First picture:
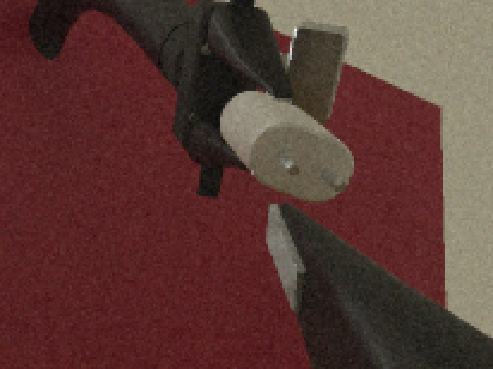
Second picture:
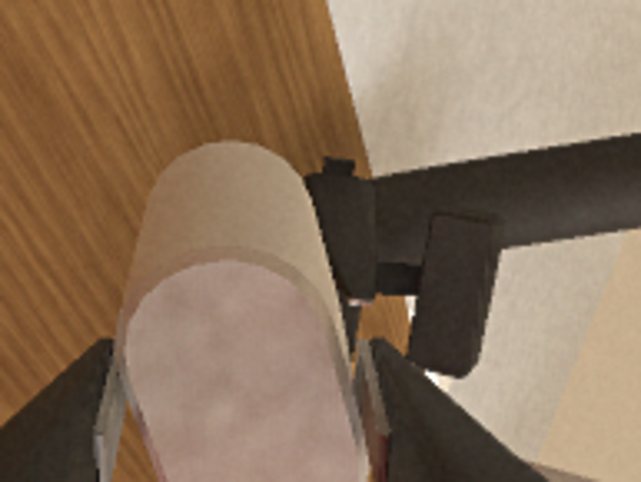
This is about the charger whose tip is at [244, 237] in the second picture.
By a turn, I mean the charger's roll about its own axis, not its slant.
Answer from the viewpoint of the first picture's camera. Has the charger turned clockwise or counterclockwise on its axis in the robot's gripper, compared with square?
Clockwise
